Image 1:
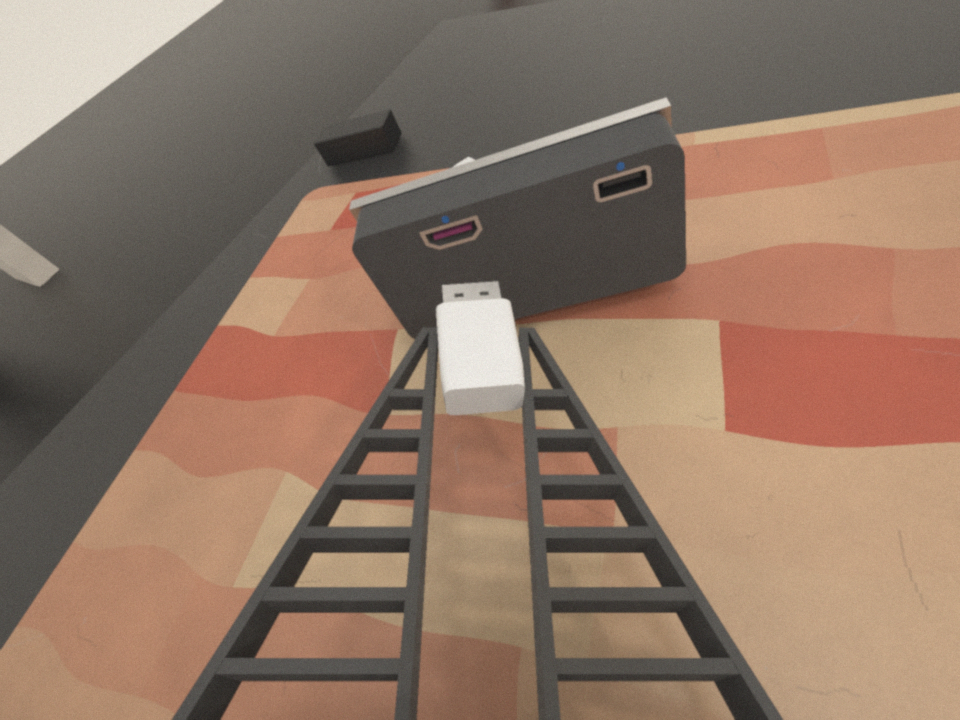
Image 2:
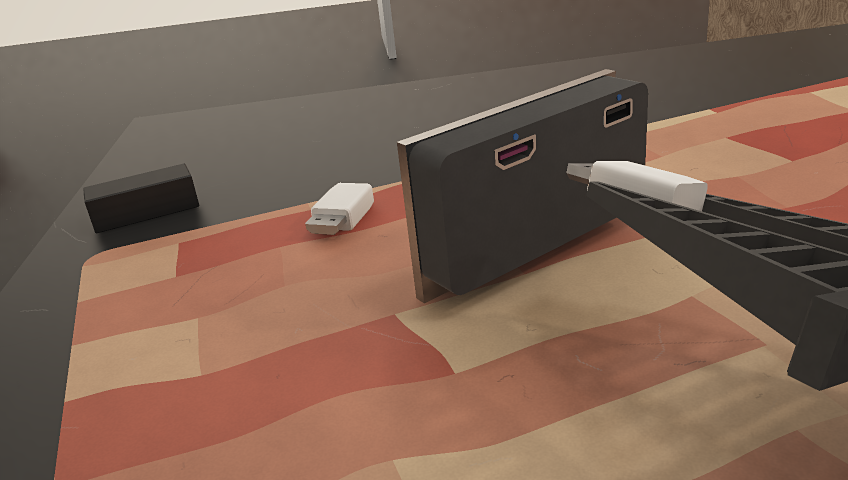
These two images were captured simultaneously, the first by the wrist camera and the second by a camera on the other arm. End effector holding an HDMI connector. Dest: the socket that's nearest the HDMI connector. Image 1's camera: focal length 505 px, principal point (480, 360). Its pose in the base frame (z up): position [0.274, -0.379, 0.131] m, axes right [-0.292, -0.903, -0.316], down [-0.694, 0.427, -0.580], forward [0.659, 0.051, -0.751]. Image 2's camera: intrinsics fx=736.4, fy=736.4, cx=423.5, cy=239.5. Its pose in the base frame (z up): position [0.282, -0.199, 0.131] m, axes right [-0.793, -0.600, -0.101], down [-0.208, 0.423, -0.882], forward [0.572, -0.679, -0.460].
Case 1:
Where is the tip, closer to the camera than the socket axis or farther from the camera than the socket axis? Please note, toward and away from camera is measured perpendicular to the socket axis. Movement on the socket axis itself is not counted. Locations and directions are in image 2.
farther

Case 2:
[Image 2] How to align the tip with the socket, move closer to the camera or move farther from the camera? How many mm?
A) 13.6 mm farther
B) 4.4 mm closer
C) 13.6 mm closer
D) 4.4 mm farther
B

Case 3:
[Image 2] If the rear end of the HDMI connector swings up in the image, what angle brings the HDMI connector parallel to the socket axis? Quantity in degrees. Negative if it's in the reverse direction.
-2.0

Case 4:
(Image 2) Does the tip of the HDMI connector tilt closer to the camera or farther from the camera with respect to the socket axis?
closer

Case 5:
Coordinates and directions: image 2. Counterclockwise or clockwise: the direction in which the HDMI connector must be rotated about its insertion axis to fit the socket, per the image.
counterclockwise

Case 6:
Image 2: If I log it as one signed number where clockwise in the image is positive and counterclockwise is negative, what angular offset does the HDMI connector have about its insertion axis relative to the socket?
18.4°
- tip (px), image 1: (470, 289)
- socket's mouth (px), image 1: (452, 234)
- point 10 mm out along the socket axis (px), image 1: (452, 257)
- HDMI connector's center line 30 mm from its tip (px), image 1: (482, 383)
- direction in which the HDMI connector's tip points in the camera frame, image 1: [-0.10, -0.77, 0.63]
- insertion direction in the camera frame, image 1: [-0.03, -0.78, 0.62]
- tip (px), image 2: (580, 170)
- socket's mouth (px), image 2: (515, 153)
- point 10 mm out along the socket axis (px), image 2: (539, 161)
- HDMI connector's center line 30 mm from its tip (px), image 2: (673, 197)
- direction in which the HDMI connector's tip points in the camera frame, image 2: [-0.65, -0.29, 0.70]
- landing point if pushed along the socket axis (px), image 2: (526, 153)
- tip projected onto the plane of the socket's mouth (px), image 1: (468, 233)

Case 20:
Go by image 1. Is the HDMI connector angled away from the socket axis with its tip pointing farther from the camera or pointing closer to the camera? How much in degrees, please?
farther, 1.3 degrees

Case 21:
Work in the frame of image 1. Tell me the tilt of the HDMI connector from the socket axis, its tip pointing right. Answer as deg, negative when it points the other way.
-4.0

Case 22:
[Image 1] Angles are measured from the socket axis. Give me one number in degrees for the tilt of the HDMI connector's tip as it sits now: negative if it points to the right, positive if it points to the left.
+4.0°
